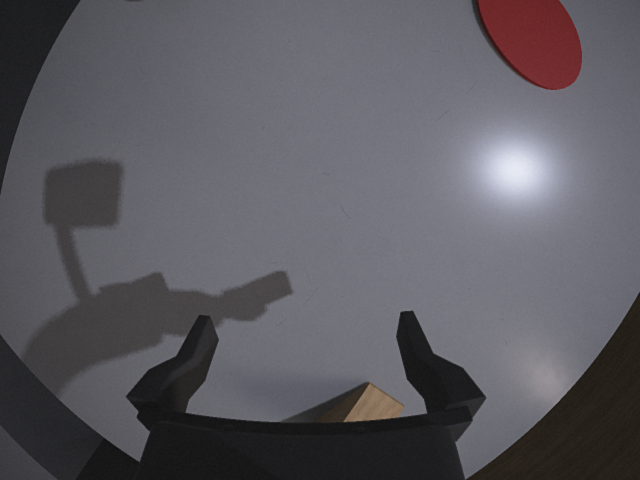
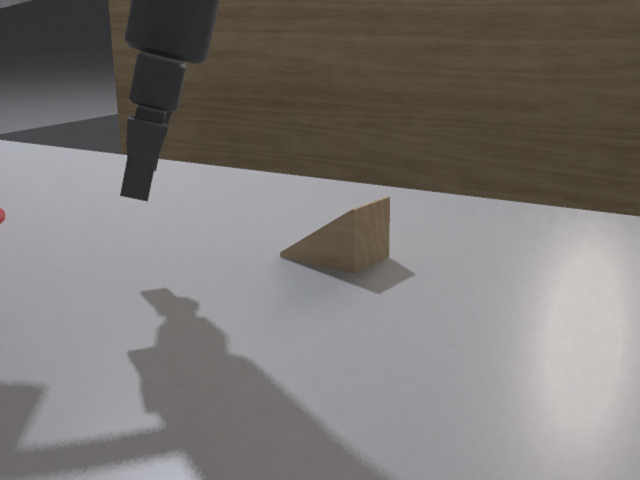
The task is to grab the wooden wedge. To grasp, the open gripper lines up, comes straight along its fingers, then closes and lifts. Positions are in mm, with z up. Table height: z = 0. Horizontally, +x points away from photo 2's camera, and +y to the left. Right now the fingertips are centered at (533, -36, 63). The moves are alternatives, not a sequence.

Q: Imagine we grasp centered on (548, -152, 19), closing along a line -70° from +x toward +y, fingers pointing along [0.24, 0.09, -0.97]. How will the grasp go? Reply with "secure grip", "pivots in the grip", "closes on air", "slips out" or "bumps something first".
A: slips out

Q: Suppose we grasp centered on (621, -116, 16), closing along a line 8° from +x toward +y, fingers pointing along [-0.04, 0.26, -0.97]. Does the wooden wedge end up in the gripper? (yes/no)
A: no

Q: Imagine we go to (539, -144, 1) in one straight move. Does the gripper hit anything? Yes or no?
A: Yes

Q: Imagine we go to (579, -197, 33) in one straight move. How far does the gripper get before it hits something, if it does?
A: All the way

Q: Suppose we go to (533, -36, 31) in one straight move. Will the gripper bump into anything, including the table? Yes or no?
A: No

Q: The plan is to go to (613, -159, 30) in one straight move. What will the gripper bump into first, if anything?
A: The wooden wedge
